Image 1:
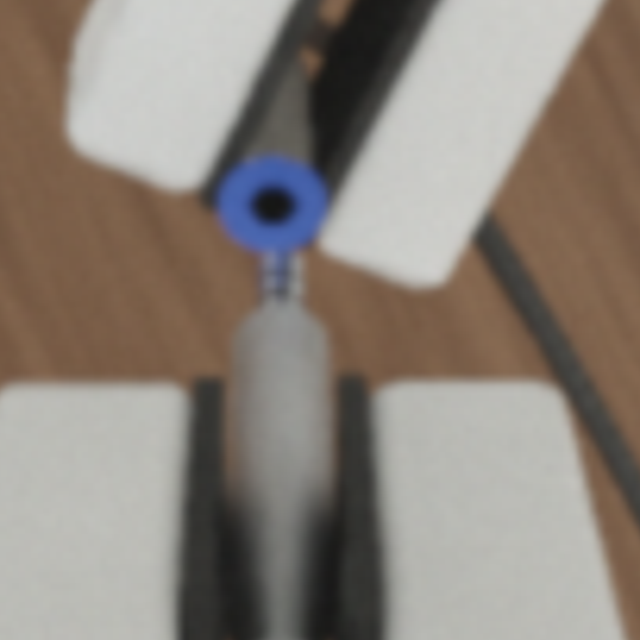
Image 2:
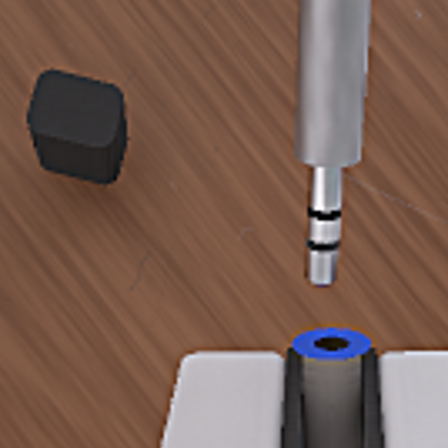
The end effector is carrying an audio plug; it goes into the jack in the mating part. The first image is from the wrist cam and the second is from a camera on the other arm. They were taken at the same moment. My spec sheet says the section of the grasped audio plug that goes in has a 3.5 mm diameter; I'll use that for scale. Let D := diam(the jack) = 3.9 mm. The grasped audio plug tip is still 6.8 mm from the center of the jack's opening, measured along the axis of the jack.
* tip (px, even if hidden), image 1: (280, 266)
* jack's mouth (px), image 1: (273, 205)
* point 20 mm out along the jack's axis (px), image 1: (276, 342)
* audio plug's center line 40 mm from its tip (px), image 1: (281, 541)
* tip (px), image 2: (320, 281)
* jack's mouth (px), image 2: (331, 343)
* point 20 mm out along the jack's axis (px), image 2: (330, 162)
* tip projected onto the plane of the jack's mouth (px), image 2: (321, 339)
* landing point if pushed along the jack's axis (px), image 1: (278, 222)
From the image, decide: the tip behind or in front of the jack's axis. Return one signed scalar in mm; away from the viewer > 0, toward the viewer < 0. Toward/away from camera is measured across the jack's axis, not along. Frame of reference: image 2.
1
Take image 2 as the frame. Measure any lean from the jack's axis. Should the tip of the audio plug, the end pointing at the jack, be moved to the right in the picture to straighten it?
Yes
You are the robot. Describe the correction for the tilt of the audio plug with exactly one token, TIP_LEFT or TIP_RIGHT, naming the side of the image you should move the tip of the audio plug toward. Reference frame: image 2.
TIP_RIGHT
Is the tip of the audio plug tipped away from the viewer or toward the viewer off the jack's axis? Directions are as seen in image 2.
away
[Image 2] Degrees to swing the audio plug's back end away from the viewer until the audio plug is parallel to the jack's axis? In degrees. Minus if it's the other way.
5
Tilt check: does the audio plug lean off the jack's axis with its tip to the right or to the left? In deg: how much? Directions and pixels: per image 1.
right, 1°
